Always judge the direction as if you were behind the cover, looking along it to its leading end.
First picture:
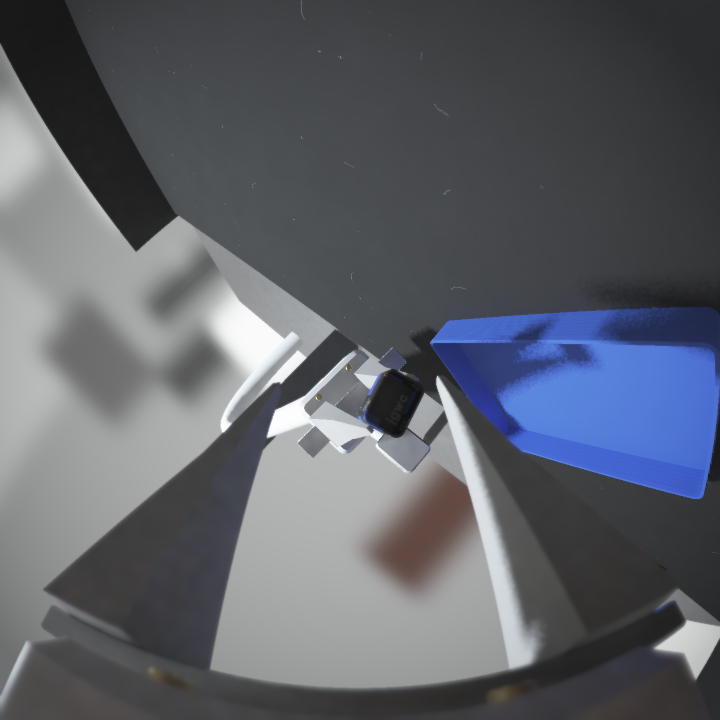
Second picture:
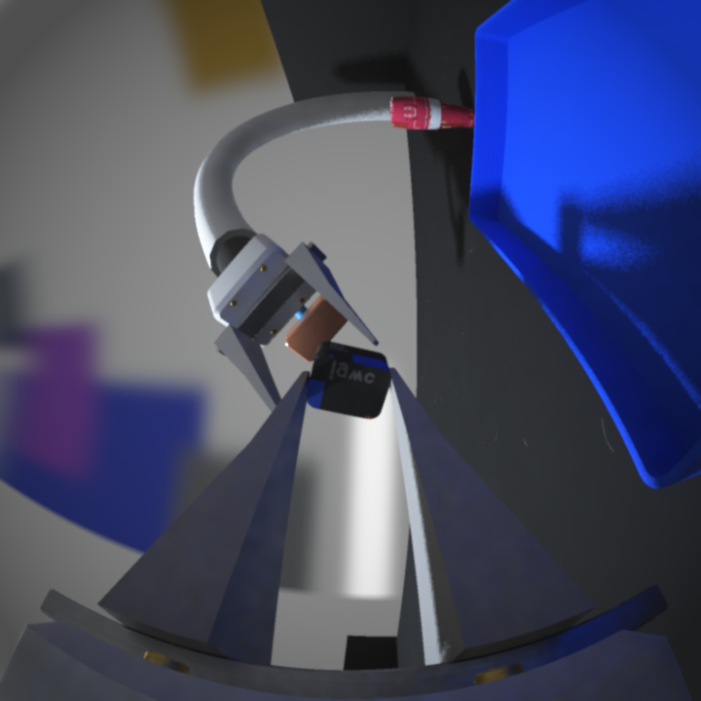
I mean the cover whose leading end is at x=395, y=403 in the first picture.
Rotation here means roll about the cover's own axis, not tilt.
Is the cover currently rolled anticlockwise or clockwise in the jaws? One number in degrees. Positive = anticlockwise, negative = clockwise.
-16
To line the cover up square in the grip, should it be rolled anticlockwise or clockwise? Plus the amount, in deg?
anticlockwise, 16°
